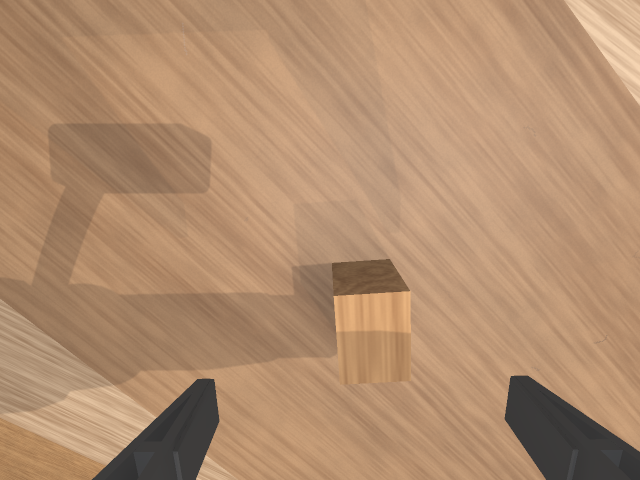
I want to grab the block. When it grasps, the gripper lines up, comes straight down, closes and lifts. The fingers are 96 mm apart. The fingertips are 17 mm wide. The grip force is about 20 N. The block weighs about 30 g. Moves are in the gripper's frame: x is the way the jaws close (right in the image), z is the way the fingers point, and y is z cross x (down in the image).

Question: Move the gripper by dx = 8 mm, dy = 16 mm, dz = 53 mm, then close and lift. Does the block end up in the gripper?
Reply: Yes.

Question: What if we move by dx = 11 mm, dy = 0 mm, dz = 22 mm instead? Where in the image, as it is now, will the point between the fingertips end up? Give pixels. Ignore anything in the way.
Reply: [383, 357]

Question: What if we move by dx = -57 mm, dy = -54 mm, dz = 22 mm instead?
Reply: [196, 228]
